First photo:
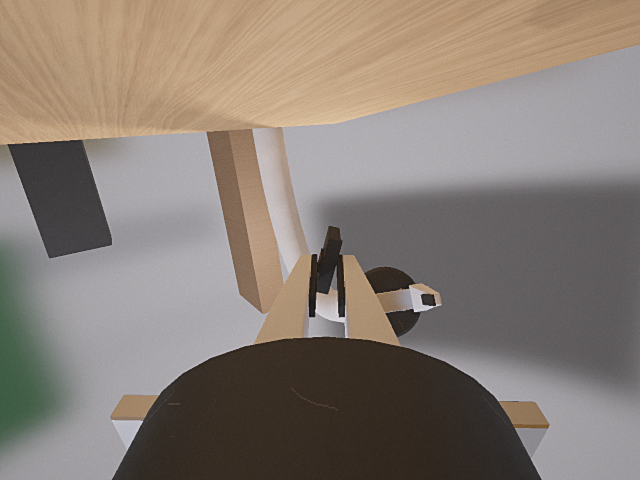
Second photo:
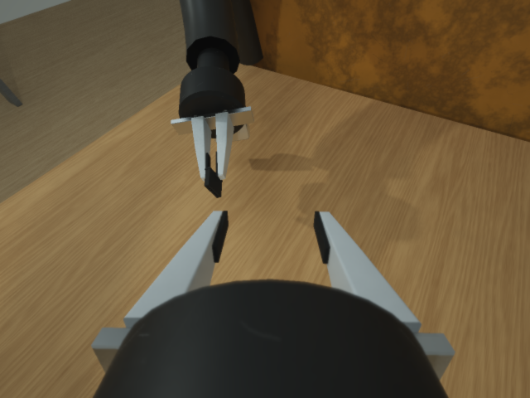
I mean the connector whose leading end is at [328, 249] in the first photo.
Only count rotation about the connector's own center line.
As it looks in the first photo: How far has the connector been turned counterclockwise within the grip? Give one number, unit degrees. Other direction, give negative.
-13
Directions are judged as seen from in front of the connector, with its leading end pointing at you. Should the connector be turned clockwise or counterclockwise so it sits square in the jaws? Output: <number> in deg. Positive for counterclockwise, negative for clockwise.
-13
